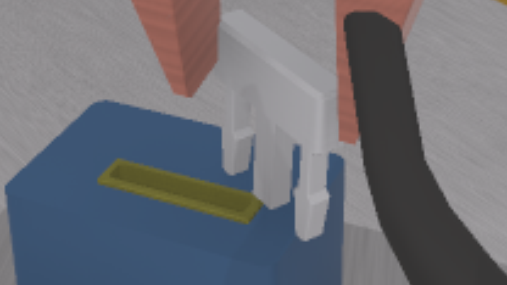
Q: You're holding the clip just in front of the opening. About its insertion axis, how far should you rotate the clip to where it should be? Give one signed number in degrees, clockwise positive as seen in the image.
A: -30°

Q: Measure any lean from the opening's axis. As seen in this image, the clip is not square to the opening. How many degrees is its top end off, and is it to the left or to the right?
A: 2 degrees, to the right

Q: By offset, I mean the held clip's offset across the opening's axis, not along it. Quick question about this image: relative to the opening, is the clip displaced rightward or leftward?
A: It's displaced rightward.

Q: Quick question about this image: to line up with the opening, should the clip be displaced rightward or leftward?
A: It should be displaced leftward.

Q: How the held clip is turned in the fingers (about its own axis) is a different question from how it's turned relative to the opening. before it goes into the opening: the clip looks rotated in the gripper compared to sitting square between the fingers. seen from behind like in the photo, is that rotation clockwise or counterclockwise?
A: clockwise

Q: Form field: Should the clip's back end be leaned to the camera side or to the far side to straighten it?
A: The back end should be leaned 3° to the far side.

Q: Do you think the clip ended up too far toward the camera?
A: Yes

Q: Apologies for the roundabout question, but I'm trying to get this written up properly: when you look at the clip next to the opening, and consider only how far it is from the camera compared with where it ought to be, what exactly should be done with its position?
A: Move it farther from the camera

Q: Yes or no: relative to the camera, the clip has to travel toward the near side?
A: No
